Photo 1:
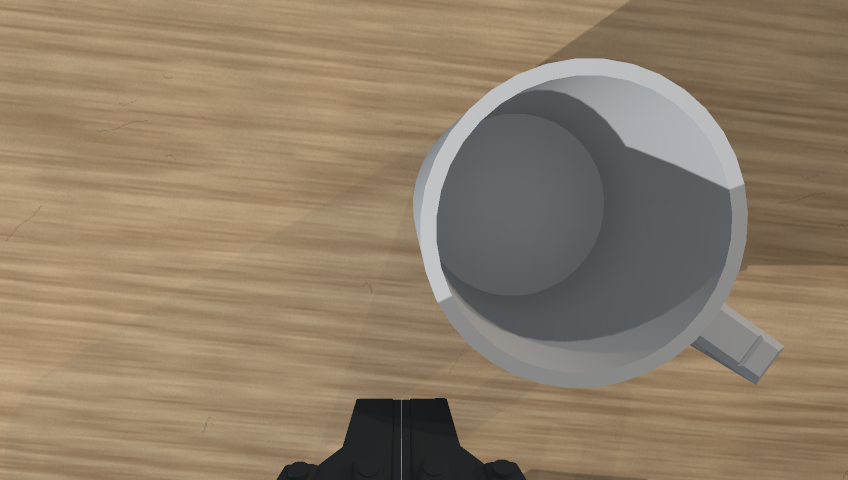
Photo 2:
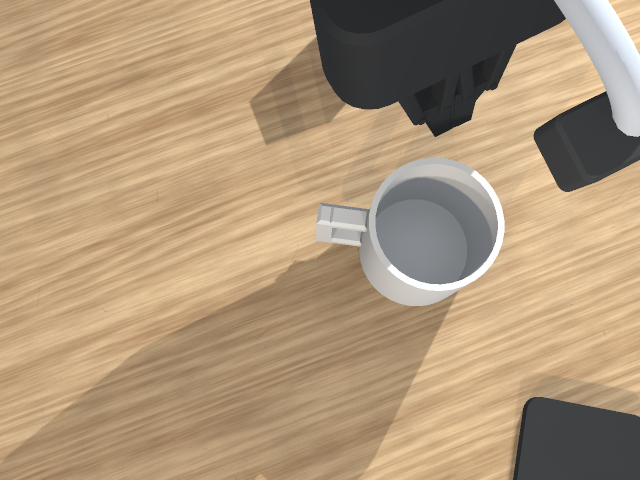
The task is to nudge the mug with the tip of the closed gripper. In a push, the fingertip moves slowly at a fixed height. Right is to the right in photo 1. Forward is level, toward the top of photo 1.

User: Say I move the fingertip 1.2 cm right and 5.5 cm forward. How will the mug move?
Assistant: It slides, and turns clockwise by about 30° (seen from above).

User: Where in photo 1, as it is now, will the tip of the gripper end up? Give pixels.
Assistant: (446, 220)

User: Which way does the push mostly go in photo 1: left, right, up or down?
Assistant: up

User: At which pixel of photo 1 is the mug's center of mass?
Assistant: (551, 224)
